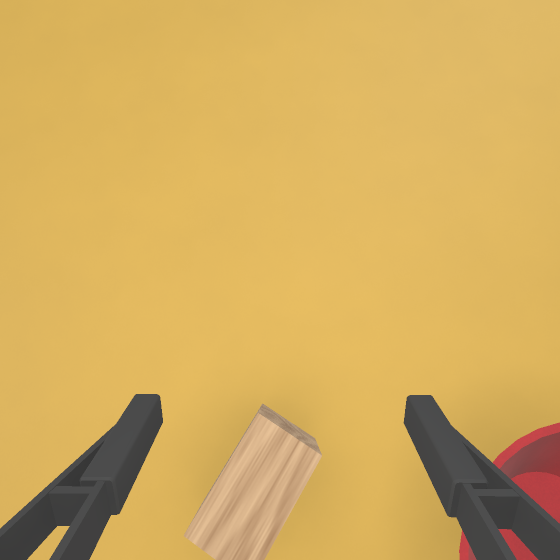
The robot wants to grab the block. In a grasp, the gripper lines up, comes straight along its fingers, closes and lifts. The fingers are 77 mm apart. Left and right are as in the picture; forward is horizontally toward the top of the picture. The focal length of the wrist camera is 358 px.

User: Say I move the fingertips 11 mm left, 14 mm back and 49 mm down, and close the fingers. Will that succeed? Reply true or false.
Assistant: false

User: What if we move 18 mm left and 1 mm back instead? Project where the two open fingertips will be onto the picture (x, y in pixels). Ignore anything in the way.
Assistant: [104, 412] and [346, 413]

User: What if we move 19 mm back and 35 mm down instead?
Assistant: [187, 445] and [379, 446]

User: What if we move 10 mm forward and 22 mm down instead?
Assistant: [182, 373] and [383, 374]
